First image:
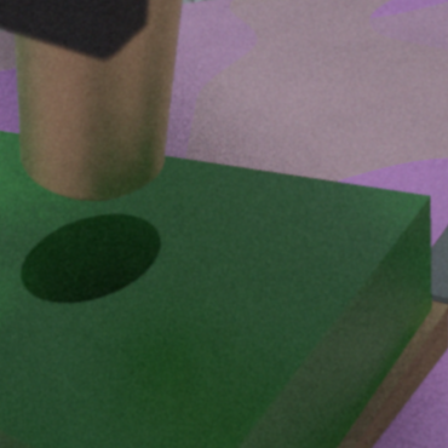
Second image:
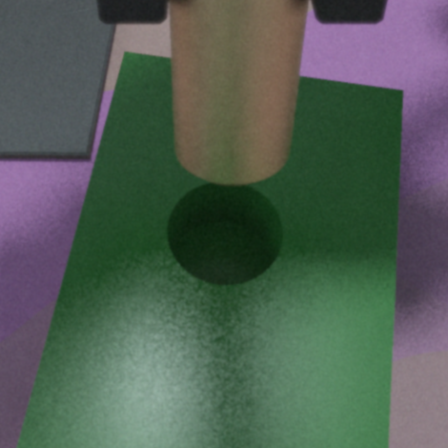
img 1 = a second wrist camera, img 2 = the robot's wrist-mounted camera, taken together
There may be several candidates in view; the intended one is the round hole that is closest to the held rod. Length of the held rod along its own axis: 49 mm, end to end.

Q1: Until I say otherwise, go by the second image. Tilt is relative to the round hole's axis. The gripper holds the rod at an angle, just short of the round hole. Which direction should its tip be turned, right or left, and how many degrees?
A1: Left, 3 degrees
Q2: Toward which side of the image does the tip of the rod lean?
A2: Right
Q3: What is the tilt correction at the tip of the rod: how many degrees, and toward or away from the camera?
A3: 18° away from the camera
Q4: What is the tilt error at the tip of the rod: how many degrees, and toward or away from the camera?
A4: 18° toward the camera
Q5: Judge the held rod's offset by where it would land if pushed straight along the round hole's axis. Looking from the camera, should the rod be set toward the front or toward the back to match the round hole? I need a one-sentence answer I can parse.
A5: It should be set toward the front.
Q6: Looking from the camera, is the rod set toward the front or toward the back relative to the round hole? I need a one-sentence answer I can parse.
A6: It is set toward the back.
